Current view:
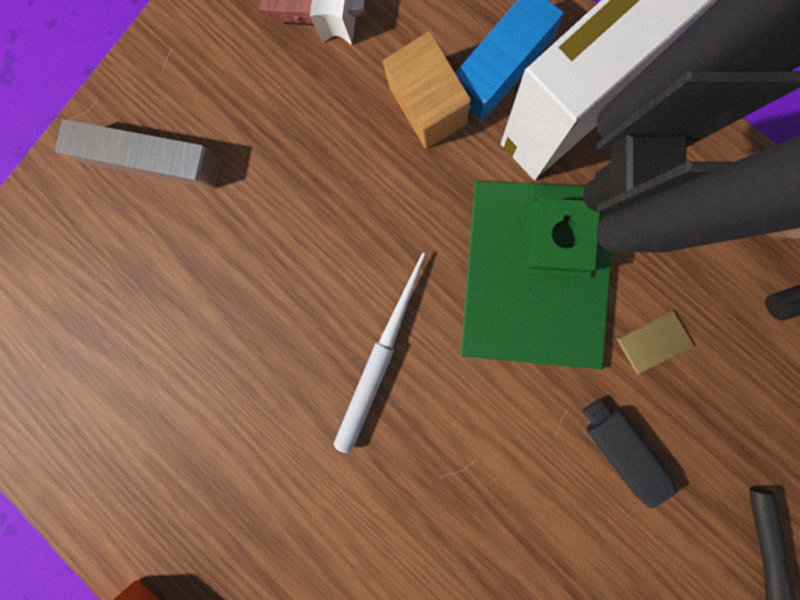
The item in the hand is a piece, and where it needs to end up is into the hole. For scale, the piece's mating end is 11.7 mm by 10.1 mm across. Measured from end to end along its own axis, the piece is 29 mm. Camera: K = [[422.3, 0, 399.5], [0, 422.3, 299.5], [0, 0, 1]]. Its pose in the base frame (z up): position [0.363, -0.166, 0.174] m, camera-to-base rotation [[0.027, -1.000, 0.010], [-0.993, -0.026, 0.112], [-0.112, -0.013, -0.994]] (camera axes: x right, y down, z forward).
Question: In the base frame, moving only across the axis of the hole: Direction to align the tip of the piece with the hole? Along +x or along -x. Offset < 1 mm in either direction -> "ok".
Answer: -x
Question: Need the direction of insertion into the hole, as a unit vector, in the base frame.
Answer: [0.00, 0.00, -1.00]
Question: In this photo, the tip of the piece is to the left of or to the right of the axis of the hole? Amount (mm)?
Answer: right, 2.9 mm
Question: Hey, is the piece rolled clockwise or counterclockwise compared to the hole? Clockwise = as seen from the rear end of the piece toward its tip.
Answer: counterclockwise
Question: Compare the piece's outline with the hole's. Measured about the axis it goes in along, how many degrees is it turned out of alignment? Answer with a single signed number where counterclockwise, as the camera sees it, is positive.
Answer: +5 degrees
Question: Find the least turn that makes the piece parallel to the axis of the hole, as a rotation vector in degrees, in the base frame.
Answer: [-6, 1, 0]
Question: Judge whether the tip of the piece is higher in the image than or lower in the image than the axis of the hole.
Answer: higher
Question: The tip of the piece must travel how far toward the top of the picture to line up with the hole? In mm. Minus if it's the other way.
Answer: -7.6
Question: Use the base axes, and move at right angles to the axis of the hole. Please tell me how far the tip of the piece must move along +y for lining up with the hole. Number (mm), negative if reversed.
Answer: +2.7
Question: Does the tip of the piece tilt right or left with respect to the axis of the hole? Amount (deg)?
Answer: left, 6°
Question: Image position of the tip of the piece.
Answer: (599, 194)
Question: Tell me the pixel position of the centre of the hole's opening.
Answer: (566, 234)
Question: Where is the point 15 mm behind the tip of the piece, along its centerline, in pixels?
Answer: (626, 180)
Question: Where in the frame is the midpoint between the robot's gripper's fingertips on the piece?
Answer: (639, 177)
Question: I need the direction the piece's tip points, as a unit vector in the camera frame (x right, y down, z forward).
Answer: [0.00, 0.00, 1.00]
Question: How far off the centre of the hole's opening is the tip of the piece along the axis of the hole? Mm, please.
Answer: 24.4 mm
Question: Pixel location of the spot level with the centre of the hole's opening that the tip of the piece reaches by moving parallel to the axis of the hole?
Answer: (575, 212)
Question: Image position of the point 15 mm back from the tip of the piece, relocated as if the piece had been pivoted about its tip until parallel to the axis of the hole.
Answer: (619, 180)
